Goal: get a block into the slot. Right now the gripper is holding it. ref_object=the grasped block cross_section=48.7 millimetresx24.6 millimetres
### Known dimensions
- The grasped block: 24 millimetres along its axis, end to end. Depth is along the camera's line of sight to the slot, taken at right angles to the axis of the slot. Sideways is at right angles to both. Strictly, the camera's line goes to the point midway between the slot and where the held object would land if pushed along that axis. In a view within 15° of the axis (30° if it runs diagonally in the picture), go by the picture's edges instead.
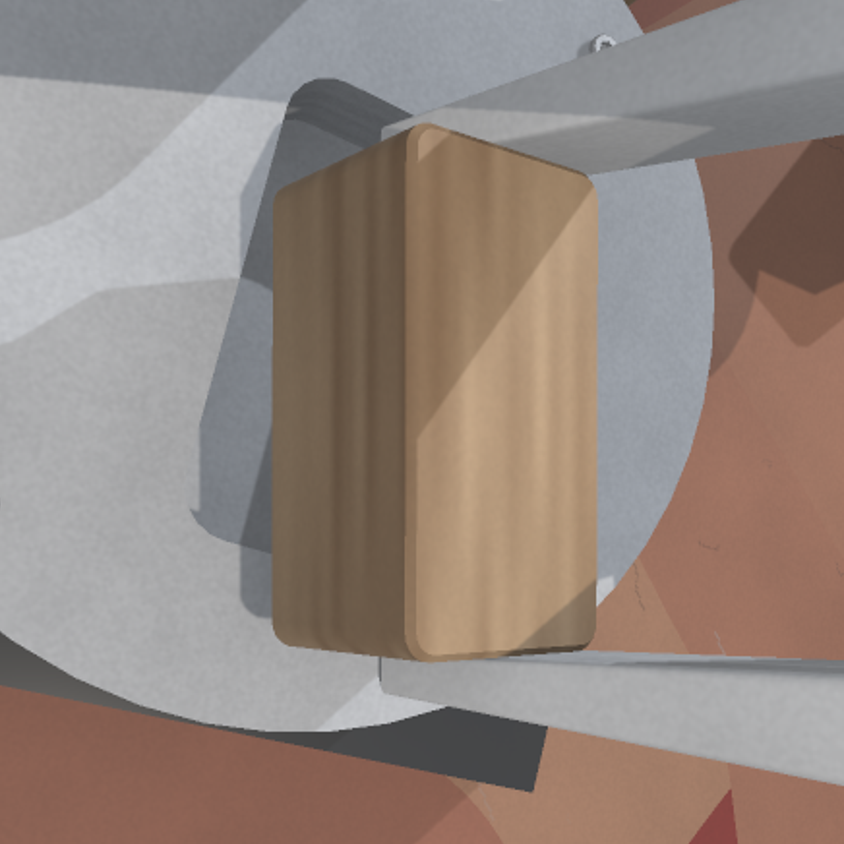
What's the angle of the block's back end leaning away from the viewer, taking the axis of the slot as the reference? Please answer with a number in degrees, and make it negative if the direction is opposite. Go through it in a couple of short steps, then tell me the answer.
If it were straight, the block would be seen about 22° from end-on
It's seen about 35° from end-on
Its back end leans 35 - 22 = 13° away from the viewer, so its leading end points toward the viewer
Final answer: 13
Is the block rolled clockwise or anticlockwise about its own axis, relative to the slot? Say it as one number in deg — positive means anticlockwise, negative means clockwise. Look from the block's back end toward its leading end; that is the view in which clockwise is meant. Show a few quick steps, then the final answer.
Across its leading end, its midline runs from (365, 635) to (366, 212)
Matched to the slot, that would run from (318, 630) to (410, 229)
So it's rolled about 15° anticlockwise
Final answer: 15
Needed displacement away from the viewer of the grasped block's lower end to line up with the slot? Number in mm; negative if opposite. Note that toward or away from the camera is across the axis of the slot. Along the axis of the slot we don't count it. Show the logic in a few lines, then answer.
Leading end at (365, 423), slot at (364, 335)
Gap along the axis ≈ 5.9 mm
Pushed straight in, it lands at (347, 429)
Its miss has a component of 51.4 px toward the viewer
Scale that way ≈ 7.92 px/mm
Offset = 51.4 / 7.92 = 6.5 mm
Final answer: 6.5
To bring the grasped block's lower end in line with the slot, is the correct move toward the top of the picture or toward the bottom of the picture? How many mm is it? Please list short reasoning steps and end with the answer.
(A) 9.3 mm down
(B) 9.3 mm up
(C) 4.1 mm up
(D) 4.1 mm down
Leading end at (365, 423), slot at (364, 335)
Gap along the axis ≈ 5.9 mm
Pushed straight in, it lands at (347, 429)
Its miss has a component of 81.1 px toward the bottom of the picture
Scale that way ≈ 8.72 px/mm
Offset = 81.1 / 8.72 = 9.3 mm
Final answer: B
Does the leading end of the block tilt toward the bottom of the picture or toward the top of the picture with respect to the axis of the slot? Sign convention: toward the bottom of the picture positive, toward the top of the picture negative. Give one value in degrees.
-6
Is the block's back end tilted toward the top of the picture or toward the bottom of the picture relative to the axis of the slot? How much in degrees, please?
down, 6°
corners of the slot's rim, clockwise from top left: (299, 59), (530, 172), (426, 597), (171, 526)
